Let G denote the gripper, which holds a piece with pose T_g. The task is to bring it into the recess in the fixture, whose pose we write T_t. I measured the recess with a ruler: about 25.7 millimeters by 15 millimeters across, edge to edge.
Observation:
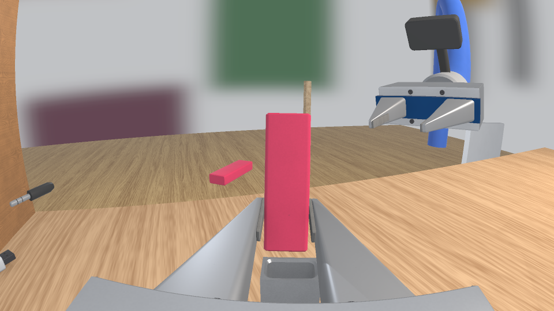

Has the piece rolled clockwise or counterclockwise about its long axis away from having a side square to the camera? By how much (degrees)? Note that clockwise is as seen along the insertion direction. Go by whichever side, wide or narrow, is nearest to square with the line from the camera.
0 degrees
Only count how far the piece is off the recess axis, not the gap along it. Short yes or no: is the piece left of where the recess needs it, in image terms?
Yes
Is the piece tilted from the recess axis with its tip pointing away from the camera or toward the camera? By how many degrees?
14 degrees toward
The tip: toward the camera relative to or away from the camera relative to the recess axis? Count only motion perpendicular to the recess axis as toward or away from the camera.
Away
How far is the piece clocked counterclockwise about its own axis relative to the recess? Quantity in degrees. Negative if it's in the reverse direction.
0
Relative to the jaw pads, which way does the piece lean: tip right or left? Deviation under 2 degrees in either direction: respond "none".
none
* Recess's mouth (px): (290, 268)
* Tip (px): (285, 248)
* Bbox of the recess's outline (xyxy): [266, 260, 315, 276]
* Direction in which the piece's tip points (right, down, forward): [-0.02, 1.00, 0.00]
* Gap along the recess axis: 10.2 mm
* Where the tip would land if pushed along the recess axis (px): (285, 263)
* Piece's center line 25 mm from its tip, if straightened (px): (286, 205)
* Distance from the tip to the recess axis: 5.3 mm
